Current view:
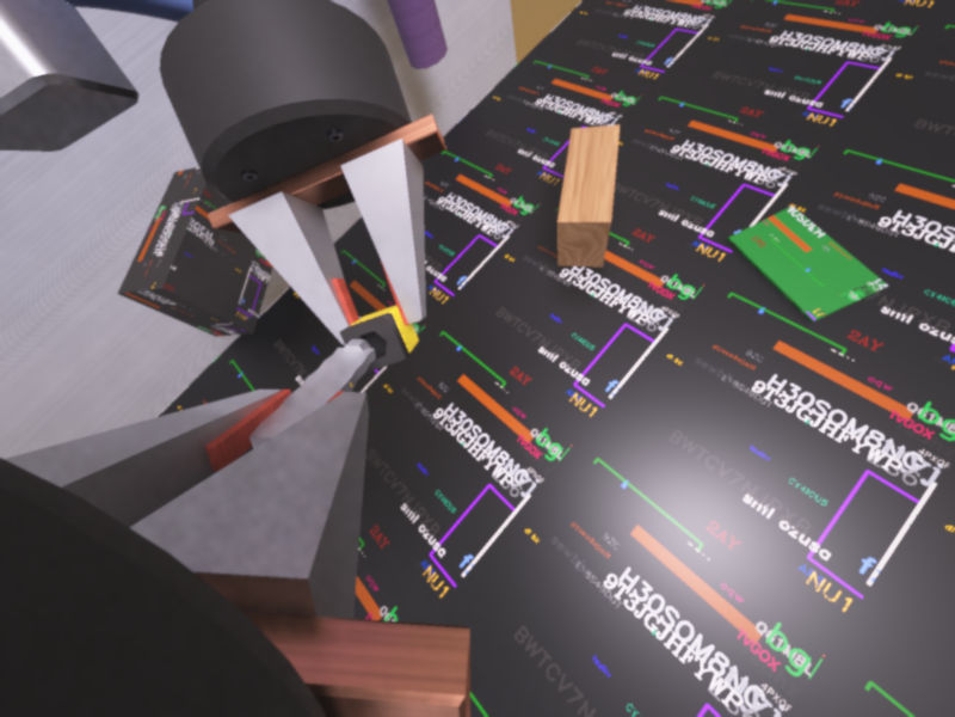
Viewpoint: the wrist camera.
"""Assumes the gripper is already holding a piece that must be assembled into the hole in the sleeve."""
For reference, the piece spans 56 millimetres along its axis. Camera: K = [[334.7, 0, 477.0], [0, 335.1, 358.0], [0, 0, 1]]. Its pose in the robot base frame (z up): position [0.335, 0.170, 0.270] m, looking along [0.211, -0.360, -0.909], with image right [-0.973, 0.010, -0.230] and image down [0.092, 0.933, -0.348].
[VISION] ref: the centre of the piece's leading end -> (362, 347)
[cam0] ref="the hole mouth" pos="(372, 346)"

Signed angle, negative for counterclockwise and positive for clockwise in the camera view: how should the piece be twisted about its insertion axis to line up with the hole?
-20°

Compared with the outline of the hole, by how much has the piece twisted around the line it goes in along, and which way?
Clockwise, 20°.

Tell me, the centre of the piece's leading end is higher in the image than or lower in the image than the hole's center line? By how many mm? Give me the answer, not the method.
0 mm

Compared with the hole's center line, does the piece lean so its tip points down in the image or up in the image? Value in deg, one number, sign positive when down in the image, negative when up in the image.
-6

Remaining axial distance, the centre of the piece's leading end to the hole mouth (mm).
1 mm

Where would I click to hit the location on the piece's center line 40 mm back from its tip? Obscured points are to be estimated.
(310, 405)

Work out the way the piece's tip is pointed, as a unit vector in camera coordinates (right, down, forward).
[0.04, -0.44, 0.90]

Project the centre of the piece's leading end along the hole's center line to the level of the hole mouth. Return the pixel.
(363, 346)

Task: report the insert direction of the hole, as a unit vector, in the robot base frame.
[0.11, -0.66, -0.74]

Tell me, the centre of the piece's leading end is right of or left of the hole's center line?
left

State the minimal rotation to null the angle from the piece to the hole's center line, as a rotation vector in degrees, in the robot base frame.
[6, 0, 1]

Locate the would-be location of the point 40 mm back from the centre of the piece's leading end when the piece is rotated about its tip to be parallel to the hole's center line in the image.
(305, 393)
